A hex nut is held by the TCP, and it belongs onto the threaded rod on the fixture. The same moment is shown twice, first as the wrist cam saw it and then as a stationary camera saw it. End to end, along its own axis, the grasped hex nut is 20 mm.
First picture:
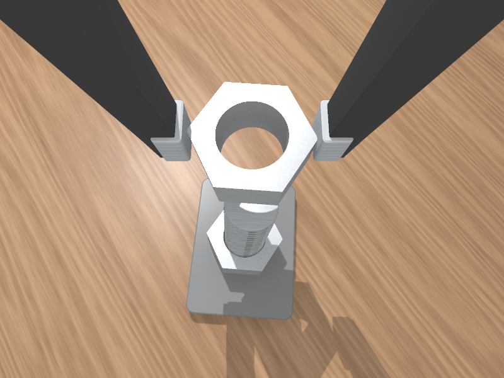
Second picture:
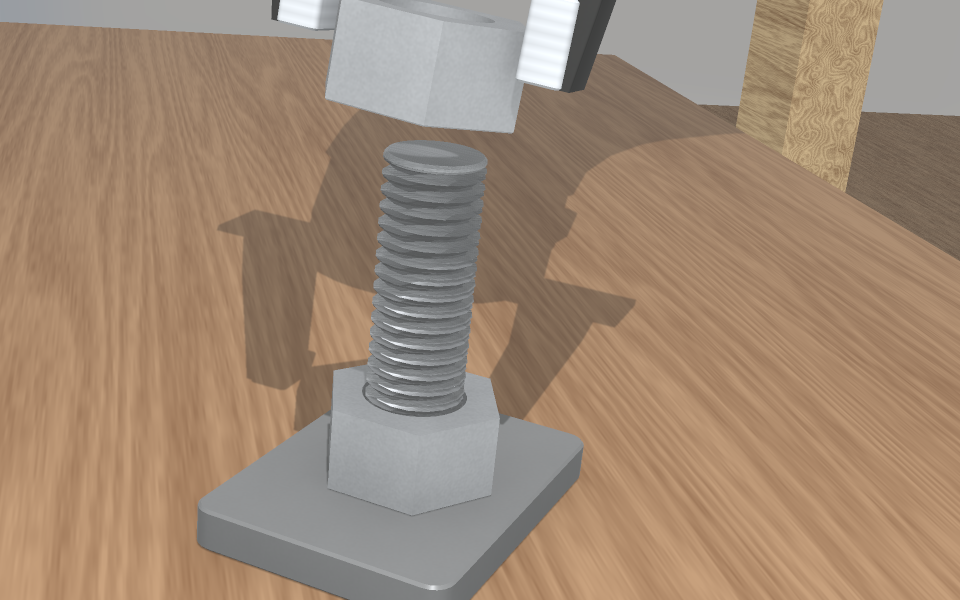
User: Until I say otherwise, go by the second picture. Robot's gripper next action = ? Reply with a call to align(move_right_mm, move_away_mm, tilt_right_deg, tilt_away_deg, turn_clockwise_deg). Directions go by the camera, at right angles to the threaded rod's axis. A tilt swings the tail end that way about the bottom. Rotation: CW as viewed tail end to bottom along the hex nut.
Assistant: align(5.0, 14.7, -6, -4, 0)
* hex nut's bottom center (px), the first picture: x=252, y=156
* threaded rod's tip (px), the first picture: x=251, y=203
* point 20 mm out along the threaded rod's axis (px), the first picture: x=255, y=186
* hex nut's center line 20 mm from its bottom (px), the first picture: x=252, y=134
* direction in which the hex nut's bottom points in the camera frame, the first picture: [0.00, 0.26, 0.96]
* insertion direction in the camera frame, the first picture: [-0.07, 0.36, 0.93]
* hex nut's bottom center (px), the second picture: x=416, y=107
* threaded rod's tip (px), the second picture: x=436, y=152
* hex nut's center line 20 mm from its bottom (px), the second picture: x=434, y=11
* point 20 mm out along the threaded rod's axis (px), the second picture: x=444, y=63
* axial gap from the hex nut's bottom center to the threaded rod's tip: 13.0 mm
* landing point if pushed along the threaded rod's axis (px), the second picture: x=411, y=168
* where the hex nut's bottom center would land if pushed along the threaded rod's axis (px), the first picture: x=249, y=169

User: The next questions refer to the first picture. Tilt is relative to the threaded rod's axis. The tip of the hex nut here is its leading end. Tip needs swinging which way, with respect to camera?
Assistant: Toward the camera.

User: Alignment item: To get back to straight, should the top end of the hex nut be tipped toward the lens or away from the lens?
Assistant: The top end should be tipped 6.3° away from the lens.

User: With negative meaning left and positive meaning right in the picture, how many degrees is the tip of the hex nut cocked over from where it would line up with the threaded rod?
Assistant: 3.0°

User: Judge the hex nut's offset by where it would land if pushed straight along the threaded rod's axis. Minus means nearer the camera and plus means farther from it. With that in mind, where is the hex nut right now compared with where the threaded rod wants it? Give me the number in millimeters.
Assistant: +15.1 mm
